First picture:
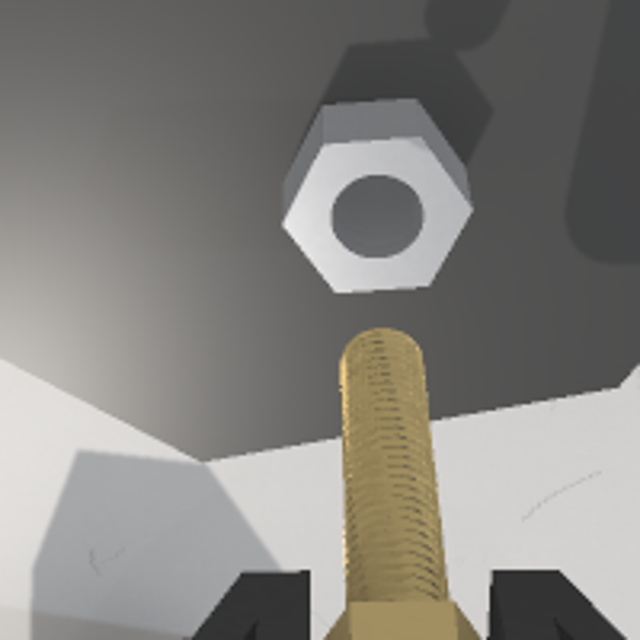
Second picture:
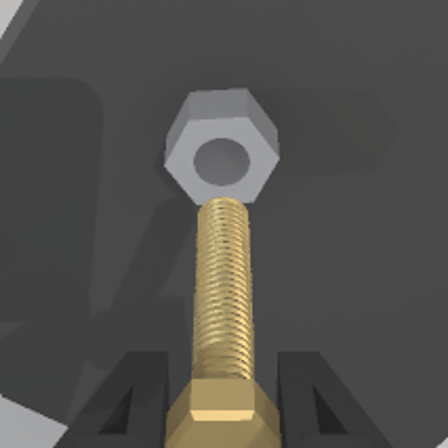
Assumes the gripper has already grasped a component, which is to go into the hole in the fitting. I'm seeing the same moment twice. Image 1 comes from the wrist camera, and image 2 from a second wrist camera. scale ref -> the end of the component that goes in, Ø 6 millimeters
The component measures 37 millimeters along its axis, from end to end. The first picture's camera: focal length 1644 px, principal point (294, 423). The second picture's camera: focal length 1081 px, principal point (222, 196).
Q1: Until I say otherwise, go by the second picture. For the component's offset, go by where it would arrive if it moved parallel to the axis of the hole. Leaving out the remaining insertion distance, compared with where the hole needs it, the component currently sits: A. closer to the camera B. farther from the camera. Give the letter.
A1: A
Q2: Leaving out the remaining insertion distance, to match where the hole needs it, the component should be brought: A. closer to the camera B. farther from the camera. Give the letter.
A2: B
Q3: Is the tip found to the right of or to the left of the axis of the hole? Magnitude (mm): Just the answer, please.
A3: Right, 0.2 mm
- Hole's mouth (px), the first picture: (377, 217)
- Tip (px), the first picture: (381, 362)
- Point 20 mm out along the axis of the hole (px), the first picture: (386, 345)
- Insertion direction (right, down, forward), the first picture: [0.01, -0.54, 0.84]
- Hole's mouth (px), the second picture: (221, 162)
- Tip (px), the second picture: (223, 216)
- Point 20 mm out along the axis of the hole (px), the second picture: (221, 252)
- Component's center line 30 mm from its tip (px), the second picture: (223, 400)
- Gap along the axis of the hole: 17.1 mm
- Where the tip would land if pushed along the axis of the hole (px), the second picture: (223, 142)
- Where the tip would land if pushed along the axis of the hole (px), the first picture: (374, 251)
